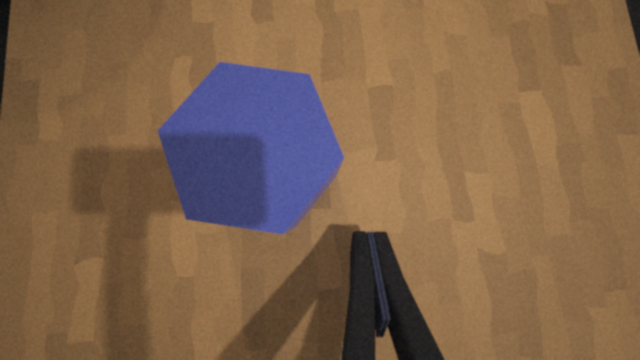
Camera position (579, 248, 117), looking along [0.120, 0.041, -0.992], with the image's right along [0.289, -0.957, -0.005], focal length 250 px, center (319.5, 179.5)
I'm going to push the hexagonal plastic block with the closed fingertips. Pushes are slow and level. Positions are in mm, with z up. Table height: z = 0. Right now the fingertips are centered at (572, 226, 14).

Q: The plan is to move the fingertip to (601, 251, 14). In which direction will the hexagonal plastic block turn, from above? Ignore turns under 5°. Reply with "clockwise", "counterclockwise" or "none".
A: counterclockwise
